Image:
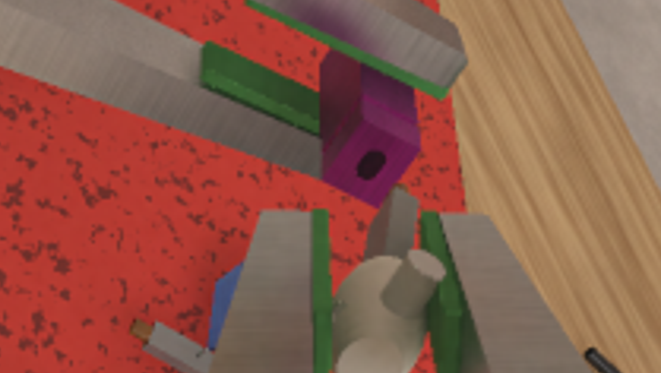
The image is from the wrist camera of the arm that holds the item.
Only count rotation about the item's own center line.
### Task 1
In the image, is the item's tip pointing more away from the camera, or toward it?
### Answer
Away
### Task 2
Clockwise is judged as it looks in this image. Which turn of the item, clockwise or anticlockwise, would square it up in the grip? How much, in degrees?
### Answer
Anticlockwise, 27°
